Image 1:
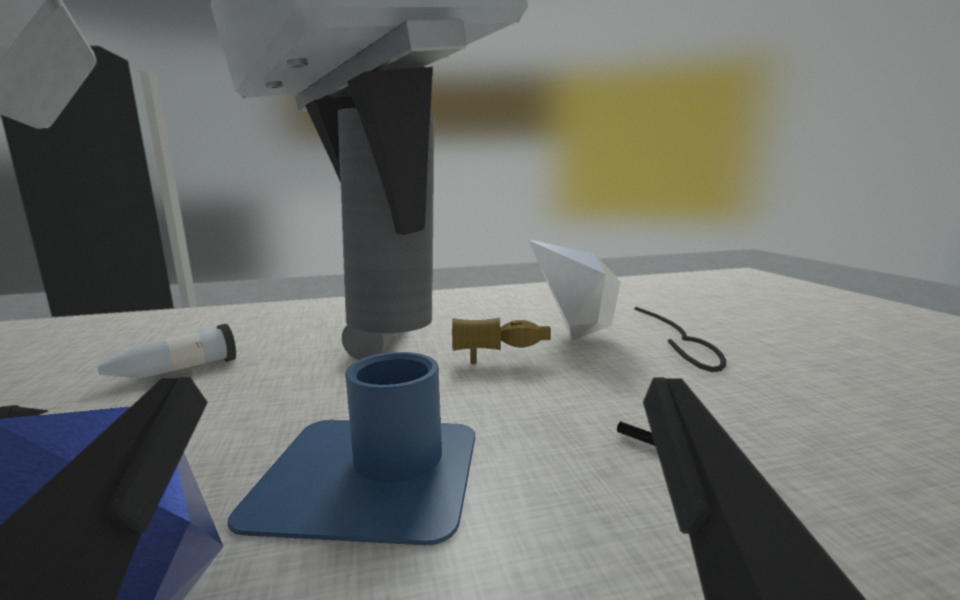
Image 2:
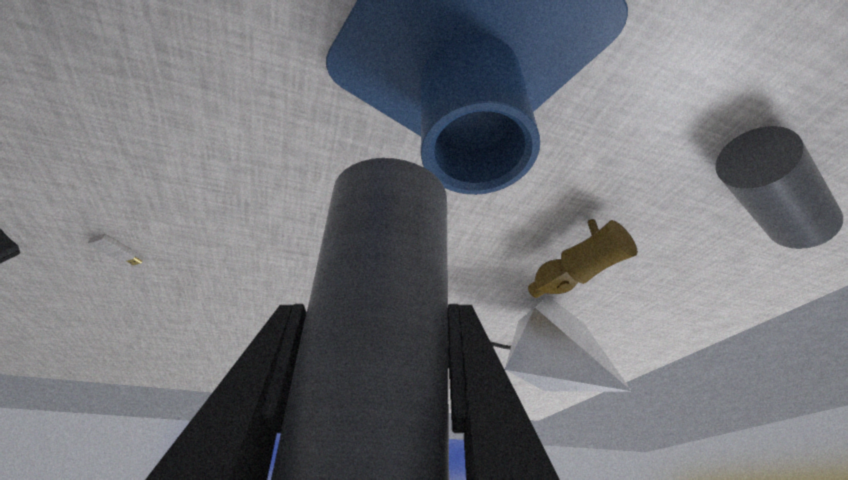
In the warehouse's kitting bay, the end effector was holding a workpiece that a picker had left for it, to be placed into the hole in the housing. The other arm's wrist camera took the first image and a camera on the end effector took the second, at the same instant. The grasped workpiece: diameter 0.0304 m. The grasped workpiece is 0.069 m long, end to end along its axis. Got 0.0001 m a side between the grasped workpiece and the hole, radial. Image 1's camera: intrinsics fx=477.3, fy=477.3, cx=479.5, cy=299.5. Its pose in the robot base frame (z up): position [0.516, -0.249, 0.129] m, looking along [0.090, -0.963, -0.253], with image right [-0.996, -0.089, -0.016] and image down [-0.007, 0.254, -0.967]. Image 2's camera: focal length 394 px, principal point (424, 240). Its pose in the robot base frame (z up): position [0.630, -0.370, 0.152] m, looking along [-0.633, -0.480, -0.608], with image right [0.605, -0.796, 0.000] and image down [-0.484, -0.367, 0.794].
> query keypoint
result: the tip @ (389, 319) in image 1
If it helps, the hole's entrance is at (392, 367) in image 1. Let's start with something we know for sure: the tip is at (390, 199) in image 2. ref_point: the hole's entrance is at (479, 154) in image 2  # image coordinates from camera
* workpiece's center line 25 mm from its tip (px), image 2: (382, 281)
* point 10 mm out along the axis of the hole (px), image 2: (482, 174)
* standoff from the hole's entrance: 31 mm
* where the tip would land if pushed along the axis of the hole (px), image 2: (395, 128)
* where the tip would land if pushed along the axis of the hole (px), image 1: (394, 397)
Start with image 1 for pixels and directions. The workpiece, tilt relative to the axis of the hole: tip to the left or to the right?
left
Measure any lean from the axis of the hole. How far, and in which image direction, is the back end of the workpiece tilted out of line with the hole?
3° to the right
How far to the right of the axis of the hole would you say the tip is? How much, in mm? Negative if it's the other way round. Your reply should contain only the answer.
0
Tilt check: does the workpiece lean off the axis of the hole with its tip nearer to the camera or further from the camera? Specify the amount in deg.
1° further
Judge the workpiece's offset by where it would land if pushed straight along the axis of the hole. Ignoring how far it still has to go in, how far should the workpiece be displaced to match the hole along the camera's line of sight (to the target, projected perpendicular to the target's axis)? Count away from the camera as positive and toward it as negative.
+30 mm
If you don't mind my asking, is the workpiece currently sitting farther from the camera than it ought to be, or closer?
closer
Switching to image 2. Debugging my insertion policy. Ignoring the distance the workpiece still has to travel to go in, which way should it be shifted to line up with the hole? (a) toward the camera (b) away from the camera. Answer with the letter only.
b
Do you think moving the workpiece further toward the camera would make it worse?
Yes
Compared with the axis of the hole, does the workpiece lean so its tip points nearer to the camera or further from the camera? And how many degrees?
2° nearer
